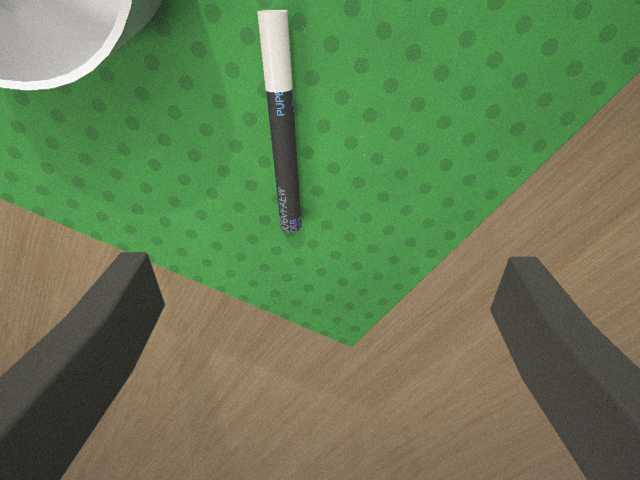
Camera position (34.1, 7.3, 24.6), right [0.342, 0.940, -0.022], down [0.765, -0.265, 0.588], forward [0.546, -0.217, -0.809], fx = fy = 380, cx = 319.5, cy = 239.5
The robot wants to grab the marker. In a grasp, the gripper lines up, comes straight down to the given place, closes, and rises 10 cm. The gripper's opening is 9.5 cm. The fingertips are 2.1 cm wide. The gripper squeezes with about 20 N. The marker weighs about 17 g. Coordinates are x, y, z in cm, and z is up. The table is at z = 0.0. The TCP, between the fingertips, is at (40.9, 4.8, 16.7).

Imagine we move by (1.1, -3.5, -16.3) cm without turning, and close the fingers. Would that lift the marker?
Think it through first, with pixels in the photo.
Open fingertips: (212, 140) and (356, 141)
Their height above the table: 0.5 cm
Way in: clear.
The fingers overlap it by 1.1 cm from their tips.
Width at the pads: 1.5 cm
Once gripped, the pads press on it head-on.
Weight: about 17 g
Center of mass: (283, 136), 0.4 cm horizontally from the middle of where it's gripped
The pads can hold that.
Answer: Yes.

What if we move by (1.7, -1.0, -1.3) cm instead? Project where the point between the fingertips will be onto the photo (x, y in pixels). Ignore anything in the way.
(314, 299)

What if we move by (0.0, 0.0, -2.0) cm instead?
(327, 240)

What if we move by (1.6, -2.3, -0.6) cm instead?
(276, 321)
